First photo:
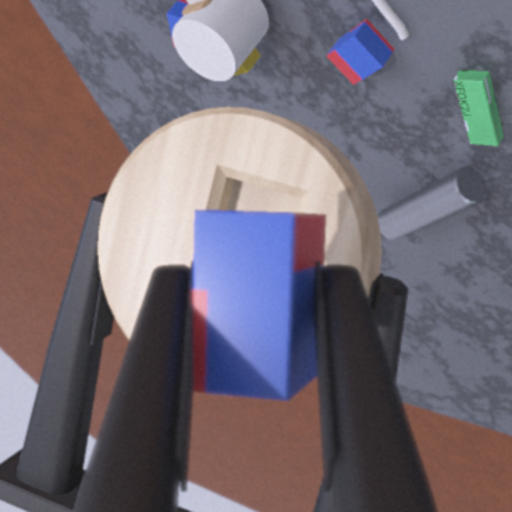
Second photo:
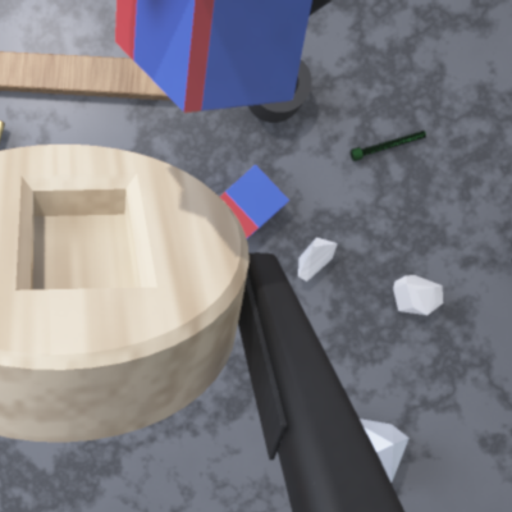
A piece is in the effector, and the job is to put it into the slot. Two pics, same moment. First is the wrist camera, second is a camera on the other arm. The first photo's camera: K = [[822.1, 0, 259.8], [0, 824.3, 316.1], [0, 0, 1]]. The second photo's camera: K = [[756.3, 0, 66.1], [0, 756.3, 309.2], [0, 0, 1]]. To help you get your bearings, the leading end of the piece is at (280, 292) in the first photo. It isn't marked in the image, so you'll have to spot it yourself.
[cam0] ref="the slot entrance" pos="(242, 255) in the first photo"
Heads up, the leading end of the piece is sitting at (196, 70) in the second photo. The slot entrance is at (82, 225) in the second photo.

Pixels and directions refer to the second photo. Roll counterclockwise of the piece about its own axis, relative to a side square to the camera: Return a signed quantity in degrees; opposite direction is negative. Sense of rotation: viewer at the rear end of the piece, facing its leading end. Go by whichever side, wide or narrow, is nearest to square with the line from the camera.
25
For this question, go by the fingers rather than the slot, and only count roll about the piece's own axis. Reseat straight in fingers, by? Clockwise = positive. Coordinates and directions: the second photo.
-2°
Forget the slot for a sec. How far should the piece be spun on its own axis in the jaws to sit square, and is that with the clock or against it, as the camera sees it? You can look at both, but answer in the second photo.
2 degrees against the clock
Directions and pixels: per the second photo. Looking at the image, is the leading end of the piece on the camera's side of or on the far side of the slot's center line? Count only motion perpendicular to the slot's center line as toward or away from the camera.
Far side
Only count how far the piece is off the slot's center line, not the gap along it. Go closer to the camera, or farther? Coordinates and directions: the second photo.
Closer.
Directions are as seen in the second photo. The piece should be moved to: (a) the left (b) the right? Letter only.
a
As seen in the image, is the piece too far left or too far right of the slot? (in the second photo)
Too far right
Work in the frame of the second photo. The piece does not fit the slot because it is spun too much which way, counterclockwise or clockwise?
counterclockwise
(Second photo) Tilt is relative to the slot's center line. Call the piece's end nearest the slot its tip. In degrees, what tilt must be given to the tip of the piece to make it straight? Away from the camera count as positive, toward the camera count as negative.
+3°
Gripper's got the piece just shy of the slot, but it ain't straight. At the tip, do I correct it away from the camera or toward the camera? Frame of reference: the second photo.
Away
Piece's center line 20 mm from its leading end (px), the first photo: (246, 303)
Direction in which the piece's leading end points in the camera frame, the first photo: [0.27, -0.11, 0.96]
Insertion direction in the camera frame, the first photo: [0.30, -0.15, 0.94]
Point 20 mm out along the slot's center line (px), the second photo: (82, 109)
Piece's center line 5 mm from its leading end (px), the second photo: (200, 34)
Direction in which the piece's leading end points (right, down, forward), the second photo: [0.00, 0.79, 0.61]
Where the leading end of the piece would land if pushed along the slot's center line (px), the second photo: (180, 223)
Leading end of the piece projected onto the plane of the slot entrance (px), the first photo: (315, 277)
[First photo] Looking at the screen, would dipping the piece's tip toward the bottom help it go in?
No
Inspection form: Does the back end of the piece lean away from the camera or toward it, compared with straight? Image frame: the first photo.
The back end leans 2° toward the camera.
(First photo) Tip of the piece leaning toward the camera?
No
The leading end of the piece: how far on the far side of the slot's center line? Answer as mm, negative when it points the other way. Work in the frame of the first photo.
-13.2
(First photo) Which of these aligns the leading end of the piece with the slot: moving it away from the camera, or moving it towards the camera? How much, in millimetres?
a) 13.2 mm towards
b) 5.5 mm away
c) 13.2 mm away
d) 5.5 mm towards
c
